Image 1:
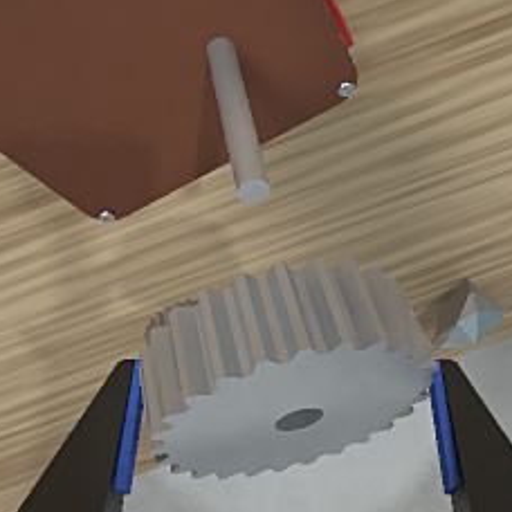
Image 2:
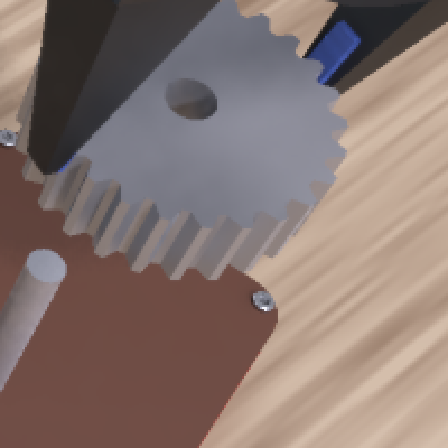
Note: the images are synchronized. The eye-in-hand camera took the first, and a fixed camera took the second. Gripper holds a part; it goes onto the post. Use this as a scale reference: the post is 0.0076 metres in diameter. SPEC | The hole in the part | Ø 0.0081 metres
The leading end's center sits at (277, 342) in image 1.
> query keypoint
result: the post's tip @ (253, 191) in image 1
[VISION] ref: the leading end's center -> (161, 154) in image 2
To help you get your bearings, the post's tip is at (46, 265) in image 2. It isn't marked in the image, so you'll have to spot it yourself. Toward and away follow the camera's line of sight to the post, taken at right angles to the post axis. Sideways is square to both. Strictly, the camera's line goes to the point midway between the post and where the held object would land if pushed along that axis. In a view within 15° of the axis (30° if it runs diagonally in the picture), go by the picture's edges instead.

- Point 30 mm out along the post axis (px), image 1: (280, 303)
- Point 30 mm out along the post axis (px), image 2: (96, 170)
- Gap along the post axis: 42 mm
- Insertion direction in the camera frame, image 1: [-0.20, -0.78, 0.59]
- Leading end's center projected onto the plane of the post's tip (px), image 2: (81, 292)
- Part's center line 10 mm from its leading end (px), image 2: (181, 116)
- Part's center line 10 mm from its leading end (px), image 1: (292, 394)
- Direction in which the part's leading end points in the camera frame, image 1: [-0.25, -0.77, 0.59]
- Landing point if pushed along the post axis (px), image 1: (238, 170)

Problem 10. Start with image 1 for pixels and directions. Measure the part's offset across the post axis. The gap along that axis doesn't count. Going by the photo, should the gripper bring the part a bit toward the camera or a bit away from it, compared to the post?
A bit away from the camera, 8 mm.

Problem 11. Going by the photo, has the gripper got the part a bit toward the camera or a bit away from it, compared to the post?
A bit toward the camera, 8 mm.
